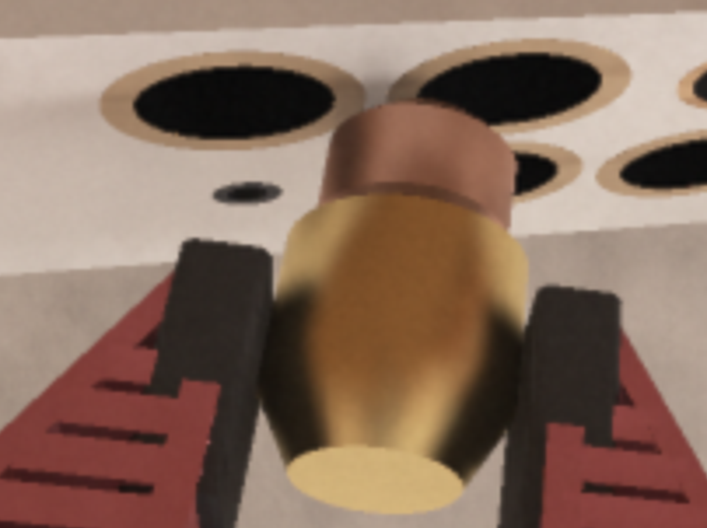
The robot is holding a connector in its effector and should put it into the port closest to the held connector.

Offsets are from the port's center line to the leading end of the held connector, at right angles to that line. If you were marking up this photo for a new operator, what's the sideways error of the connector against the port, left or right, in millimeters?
Left, 9 mm

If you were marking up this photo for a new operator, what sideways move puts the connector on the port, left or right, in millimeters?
Right, 9 mm

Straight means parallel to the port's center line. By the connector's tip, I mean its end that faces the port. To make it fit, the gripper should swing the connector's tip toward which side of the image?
Left

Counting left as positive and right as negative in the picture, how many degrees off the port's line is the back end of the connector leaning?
11°

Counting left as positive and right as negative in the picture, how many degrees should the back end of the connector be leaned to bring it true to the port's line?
-11°

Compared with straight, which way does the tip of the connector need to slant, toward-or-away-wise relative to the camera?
Toward the camera
